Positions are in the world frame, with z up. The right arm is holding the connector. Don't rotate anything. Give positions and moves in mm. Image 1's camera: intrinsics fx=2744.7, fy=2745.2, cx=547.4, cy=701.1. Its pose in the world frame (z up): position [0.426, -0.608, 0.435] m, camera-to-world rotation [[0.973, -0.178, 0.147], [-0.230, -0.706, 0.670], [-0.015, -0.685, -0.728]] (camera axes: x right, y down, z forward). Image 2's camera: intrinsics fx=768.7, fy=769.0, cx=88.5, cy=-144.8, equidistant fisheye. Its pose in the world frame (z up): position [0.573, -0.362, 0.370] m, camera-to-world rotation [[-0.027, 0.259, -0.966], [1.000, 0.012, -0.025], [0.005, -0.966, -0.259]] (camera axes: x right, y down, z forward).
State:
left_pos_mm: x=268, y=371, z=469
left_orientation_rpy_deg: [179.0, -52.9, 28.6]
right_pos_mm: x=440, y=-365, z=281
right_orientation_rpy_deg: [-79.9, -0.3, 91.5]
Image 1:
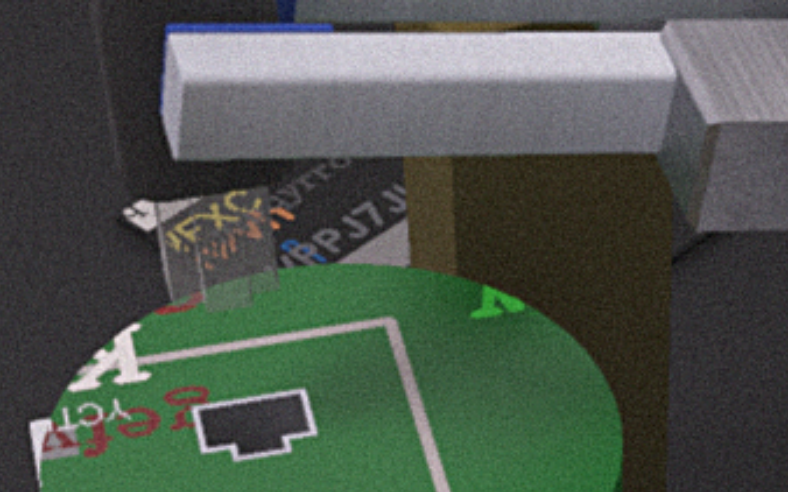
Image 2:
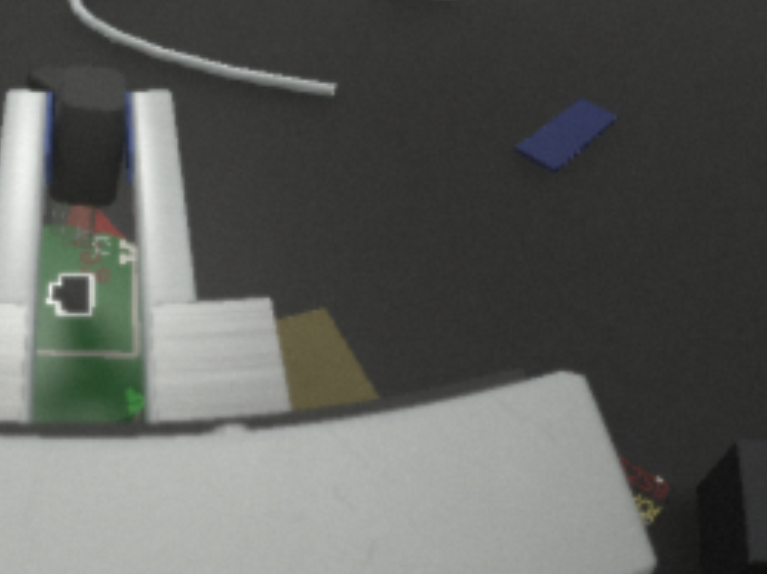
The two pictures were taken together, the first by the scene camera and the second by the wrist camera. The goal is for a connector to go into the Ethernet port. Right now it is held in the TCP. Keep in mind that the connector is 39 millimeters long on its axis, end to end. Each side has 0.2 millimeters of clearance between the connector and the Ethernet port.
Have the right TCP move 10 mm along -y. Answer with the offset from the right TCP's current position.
x=0, y=-10, z=0
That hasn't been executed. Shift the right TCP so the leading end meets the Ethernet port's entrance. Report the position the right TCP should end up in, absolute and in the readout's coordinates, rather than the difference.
x=442, y=-365, z=261
